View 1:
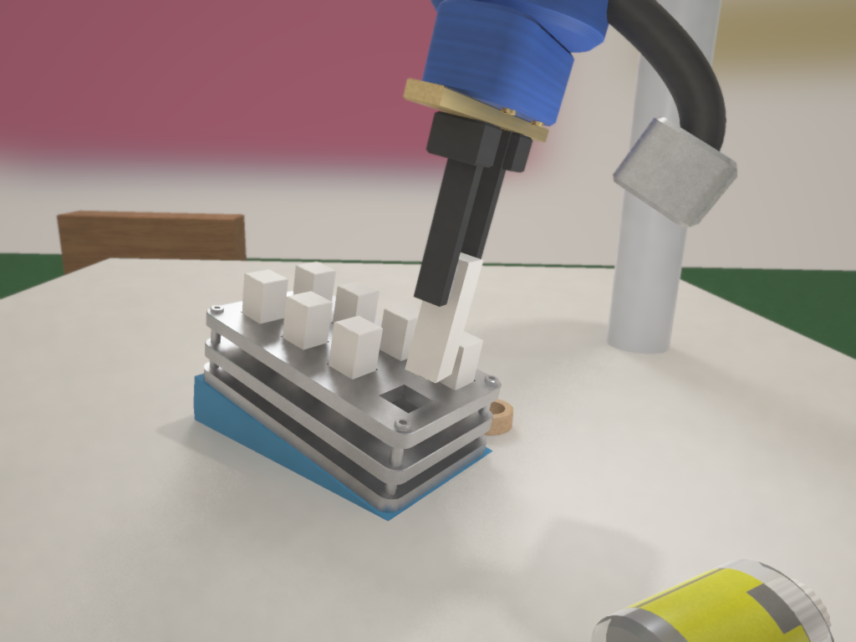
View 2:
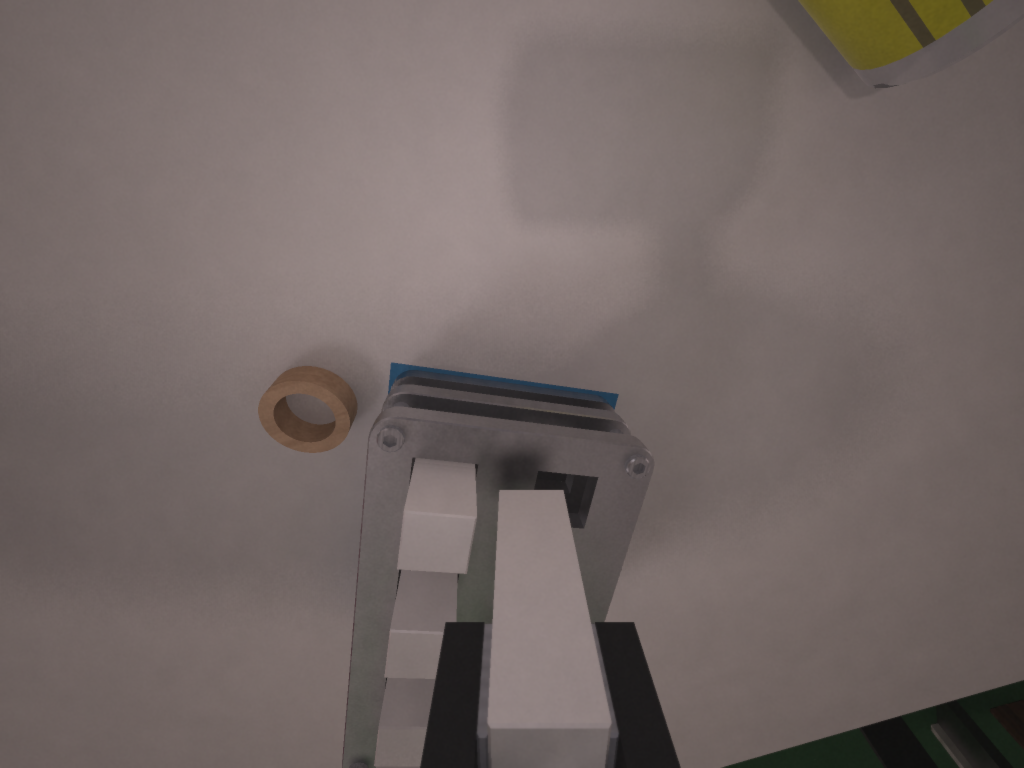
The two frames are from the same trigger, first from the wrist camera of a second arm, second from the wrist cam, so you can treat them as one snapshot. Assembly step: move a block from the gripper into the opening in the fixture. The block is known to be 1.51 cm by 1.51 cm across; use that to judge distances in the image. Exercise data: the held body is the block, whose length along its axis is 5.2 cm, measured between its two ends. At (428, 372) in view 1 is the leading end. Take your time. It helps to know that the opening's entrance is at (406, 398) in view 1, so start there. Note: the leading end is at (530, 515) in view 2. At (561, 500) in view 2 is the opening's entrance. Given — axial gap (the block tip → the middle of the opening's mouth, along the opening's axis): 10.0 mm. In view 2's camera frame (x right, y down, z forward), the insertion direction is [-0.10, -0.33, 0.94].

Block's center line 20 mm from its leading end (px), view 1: (439, 329)
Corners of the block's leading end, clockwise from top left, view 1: (404, 370), (421, 361), (451, 374), (435, 383)
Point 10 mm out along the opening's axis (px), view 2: (570, 524)
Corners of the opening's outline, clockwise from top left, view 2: (538, 470), (598, 477), (584, 528), (526, 523)
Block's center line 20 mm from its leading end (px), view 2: (535, 577)
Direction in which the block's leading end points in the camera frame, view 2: [0.00, -0.32, 0.95]
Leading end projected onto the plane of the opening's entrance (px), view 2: (525, 492)
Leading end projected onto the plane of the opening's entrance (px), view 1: (424, 392)

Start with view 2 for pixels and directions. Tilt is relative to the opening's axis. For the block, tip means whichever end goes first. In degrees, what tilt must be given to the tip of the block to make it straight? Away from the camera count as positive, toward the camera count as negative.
-2°

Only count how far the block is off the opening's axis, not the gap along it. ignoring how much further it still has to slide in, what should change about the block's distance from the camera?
make it farther

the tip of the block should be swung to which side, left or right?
left

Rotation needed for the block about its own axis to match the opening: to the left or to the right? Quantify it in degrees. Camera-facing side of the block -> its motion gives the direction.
Right, 10°

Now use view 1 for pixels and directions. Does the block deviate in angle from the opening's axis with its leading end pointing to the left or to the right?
Left

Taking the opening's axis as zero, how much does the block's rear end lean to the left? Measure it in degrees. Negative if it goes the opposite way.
-3
